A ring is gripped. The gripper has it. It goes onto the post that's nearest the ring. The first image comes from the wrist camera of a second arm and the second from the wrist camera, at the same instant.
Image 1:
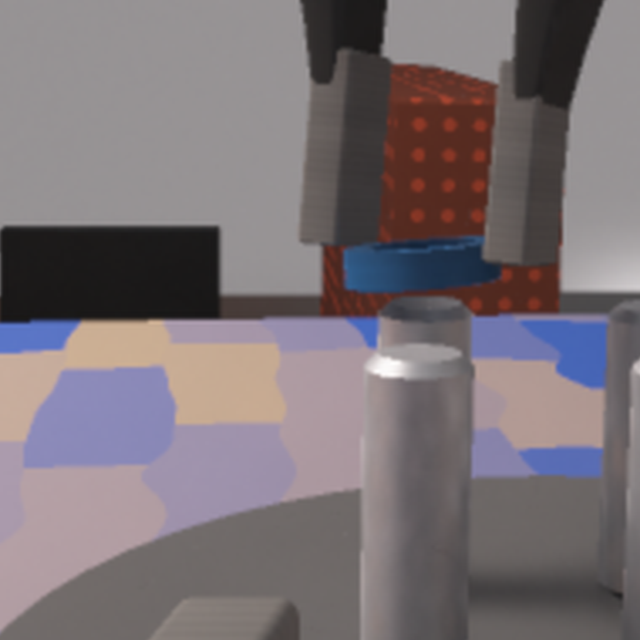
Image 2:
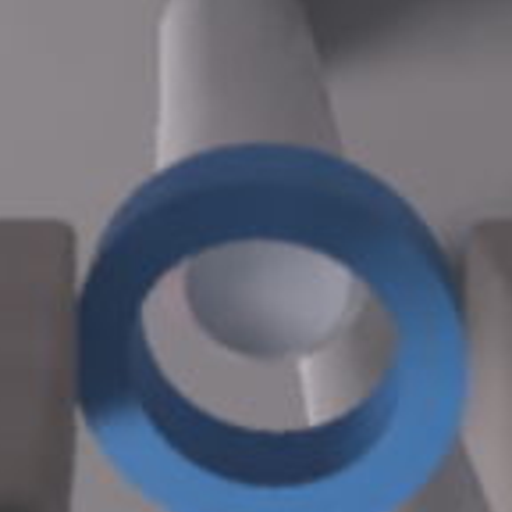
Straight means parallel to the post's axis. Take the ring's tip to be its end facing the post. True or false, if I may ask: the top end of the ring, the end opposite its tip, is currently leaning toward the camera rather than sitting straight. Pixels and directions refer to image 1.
False
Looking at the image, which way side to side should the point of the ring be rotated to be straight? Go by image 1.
Left
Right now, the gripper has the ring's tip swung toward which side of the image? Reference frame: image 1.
Right
